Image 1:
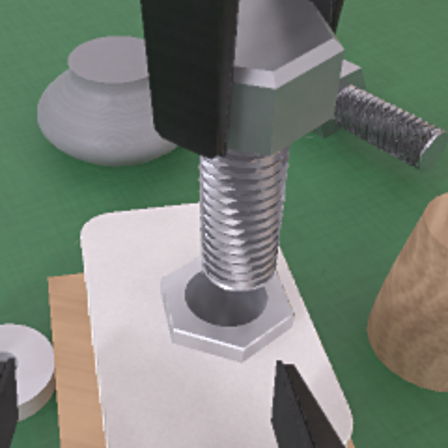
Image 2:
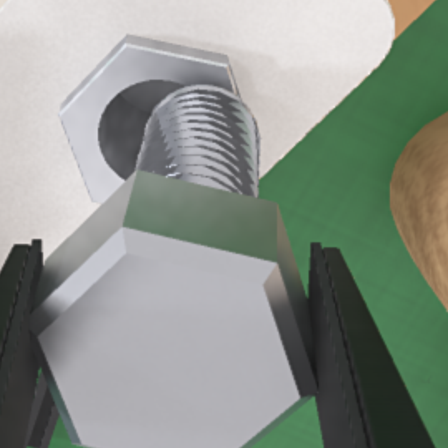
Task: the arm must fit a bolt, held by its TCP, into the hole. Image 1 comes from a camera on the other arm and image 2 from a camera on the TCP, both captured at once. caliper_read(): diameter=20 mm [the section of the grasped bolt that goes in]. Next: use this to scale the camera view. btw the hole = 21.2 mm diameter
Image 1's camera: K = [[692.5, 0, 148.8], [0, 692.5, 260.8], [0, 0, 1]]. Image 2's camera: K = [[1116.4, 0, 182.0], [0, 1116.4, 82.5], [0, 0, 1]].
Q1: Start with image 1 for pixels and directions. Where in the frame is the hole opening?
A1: (225, 295)
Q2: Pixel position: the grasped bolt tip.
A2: (238, 265)
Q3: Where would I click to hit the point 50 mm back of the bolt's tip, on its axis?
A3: (246, 103)
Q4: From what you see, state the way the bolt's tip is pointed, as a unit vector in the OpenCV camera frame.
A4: [0.06, 0.67, 0.74]
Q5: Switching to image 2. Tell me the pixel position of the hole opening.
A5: (158, 135)
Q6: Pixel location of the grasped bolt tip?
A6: (203, 135)
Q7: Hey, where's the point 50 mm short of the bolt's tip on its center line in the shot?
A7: (180, 289)
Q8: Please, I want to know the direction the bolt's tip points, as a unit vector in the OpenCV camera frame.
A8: [0.08, -0.36, 0.93]
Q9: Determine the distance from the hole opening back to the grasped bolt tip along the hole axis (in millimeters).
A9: 3.6 mm
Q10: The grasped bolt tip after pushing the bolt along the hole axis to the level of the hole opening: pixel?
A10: (203, 127)
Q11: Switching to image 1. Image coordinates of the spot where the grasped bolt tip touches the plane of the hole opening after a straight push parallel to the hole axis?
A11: (237, 274)
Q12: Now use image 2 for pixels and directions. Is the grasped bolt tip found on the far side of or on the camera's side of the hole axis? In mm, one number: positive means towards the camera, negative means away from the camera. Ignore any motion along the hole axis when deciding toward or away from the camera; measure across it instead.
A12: +1.7
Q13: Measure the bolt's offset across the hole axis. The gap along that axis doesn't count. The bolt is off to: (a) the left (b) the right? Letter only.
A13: b
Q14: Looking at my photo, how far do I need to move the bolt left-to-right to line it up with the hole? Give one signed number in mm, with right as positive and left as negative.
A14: -7.9 mm
